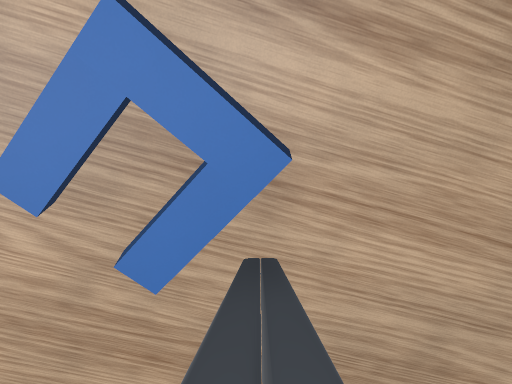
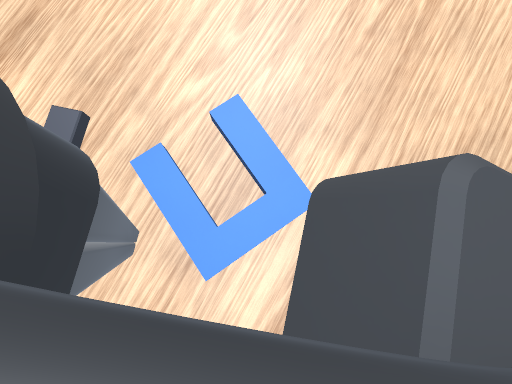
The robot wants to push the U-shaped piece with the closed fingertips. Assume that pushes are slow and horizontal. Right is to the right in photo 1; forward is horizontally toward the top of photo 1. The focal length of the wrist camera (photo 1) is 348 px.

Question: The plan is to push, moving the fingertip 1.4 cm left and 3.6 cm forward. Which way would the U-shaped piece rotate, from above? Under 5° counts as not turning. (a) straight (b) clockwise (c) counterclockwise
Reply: c
